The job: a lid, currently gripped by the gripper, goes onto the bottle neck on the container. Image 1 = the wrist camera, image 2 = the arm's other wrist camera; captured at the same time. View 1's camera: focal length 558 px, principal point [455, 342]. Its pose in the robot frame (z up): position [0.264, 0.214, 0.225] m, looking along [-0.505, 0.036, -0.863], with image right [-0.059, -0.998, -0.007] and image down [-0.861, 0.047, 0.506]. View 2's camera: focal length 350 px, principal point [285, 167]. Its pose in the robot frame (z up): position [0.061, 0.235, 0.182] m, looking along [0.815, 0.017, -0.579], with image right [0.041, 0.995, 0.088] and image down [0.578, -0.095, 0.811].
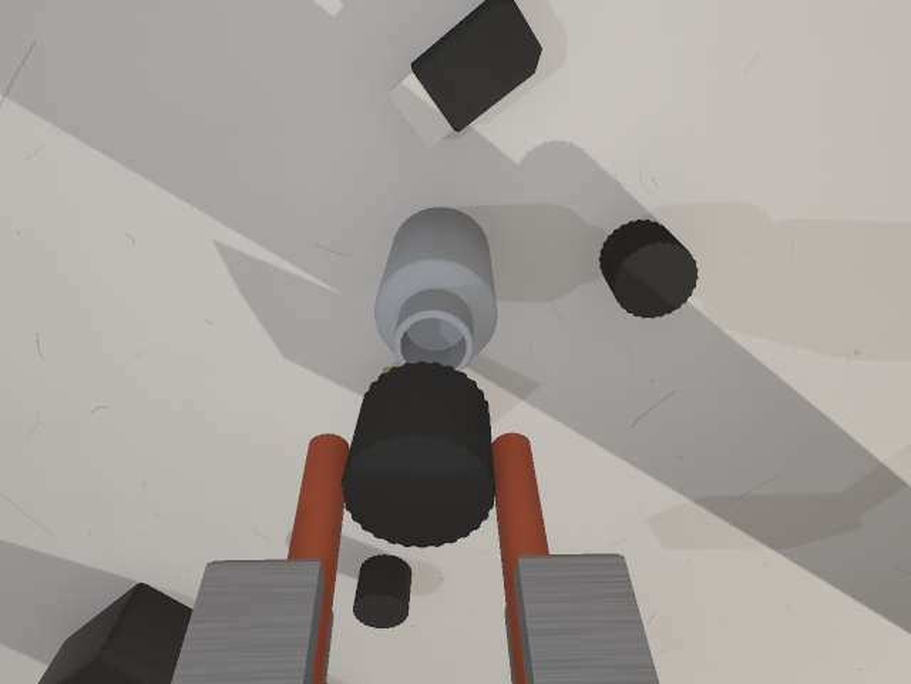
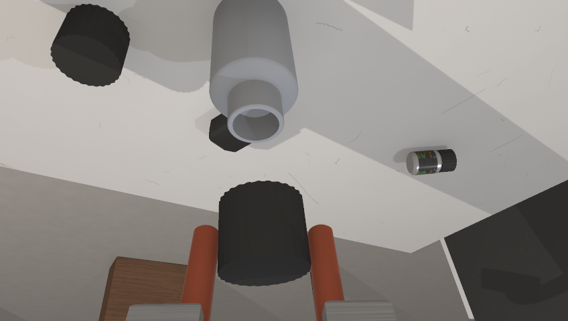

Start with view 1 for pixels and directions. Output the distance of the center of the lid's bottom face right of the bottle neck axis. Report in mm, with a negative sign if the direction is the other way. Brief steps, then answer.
Leading end at [425, 415], bottle neck at [433, 347]
Gap along the axis ≈ 37.9 mm
Pushed straight on, it lands at [431, 339]
Its miss has a component of 2.1 px left
Scale that way ≈ 3.24 px/mm
Offset = 2.1 / 3.24 = 0.6 mm
So: -0.6
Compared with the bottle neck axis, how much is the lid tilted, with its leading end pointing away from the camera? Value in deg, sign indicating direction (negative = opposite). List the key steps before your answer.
If it were straight, the lid would be seen about 38° from end-on
It's seen about 37° from end-on
Its rear end leans 38 - 37 = 1° closer to the camera, so its leading end points farther from the camera
So: 1
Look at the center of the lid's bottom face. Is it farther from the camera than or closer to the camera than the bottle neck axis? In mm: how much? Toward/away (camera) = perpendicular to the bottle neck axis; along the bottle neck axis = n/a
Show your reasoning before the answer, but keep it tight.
View 1: leading end at [425, 415], bottle neck at [433, 347]
View 2: leading end at [261, 203], bottle neck at [256, 125]
Let g be the gap along the axis, d the offset away from view 1's camera, and s the offset to the right in view 1
s ≈ -0.6 mm
In view 1 it looks 17.2 mm out along the axis: 0.52 g + 0.86 d = 17.2
In view 2 it looks 29.8 mm out along the axis: 0.74 g - 0.67 d - 0.05 s = 29.8
Solving: g = 37.7 mm, d = -2.8 mm
So: closer, 2.8 mm
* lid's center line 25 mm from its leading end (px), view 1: [418, 488]
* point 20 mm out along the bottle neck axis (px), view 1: [430, 384]
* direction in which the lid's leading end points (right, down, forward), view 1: [0.01, -0.50, 0.87]
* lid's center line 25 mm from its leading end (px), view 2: [264, 266]
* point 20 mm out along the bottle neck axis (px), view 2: [257, 161]
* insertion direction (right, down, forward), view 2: [-0.09, -0.81, 0.58]
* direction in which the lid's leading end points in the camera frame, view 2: [-0.09, -0.82, 0.57]
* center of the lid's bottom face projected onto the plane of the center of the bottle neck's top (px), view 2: [257, 129]
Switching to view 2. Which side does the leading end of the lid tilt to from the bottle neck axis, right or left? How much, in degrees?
0 degrees
